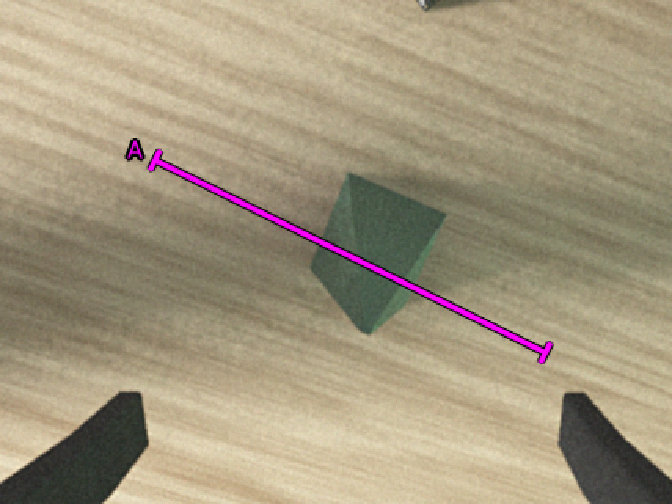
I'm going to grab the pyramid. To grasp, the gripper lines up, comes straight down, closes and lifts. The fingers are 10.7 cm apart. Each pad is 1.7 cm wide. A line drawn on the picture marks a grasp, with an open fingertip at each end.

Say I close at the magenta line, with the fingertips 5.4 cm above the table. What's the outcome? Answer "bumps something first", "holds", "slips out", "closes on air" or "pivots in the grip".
holds
